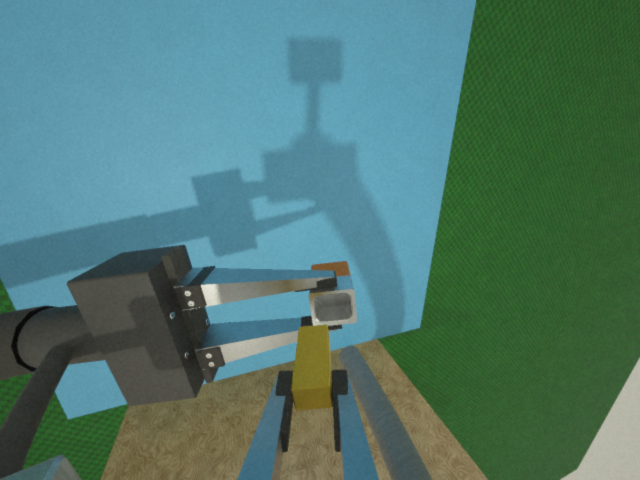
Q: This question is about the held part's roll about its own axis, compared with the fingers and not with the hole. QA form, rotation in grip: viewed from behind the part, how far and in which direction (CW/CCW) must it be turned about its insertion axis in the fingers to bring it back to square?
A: 5.3° CW
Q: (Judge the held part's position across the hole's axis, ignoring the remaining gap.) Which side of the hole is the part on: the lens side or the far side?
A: the far side
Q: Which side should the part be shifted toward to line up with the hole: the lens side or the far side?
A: the lens side
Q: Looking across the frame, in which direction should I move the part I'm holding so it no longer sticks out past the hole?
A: To the right.
